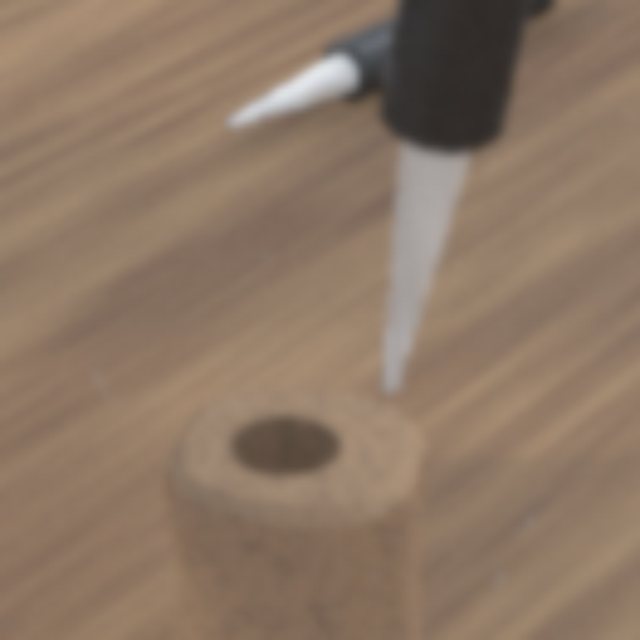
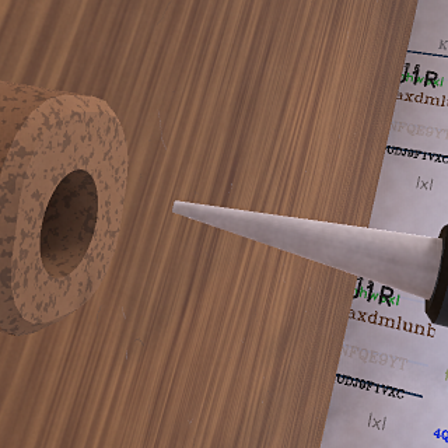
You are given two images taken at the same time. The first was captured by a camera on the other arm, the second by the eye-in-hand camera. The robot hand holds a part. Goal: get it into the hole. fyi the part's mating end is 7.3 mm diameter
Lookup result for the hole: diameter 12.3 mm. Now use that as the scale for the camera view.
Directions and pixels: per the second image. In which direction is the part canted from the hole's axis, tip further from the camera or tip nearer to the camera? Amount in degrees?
9° nearer
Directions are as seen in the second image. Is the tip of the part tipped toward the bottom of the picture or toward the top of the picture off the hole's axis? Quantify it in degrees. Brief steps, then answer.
Tip at (174, 206)
30 mm back along its center line: (418, 265)
If it were straight, that would be at (421, 256)
The difference has a component of 8.0 px toward the bottom of the picture
At about 8.8 px/mm, that's 8.0 / 8.8 = 0.9 mm
Its tail end leans asin(0.9 / 30) = 2° that way, so its tip points toward the top of the picture
Final answer: 2° up
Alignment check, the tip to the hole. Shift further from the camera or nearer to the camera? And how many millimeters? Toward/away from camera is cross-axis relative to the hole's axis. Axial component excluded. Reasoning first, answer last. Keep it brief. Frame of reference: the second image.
The second image: tip at (174, 206), hole at (70, 223)
The first image: tip at (389, 388), hole at (284, 445)
Let g be the gap along the axis, d the offset away from the second image's camera, and s the offset downward in the second image
s ≈ -4.4 mm
In the second image it looks 11.5 mm out along the axis: 0.88 g + 0.47 d + 0.01 s = 11.5
In the first image it looks 11.2 mm across the axis (right is positive): 0.89 d - 0.45 s = 11.2
Solving: g = 7.6 mm, d = 10.4 mm
Final answer: 10.4 mm nearer
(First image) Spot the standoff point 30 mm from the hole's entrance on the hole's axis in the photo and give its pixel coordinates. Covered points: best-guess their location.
(282, 197)
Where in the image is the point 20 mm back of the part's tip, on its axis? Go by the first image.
(420, 230)
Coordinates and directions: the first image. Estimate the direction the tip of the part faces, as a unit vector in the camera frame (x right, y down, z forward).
[-0.05, 0.80, 0.60]
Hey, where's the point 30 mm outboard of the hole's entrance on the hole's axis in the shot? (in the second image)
(331, 280)
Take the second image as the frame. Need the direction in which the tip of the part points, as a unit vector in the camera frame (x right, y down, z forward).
[-0.97, -0.22, 0.12]
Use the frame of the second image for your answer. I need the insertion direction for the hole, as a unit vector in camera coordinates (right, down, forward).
[-0.95, -0.16, 0.28]
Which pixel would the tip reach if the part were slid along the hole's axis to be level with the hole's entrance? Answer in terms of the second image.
(118, 195)
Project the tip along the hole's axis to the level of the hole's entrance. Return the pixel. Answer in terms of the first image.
(388, 448)
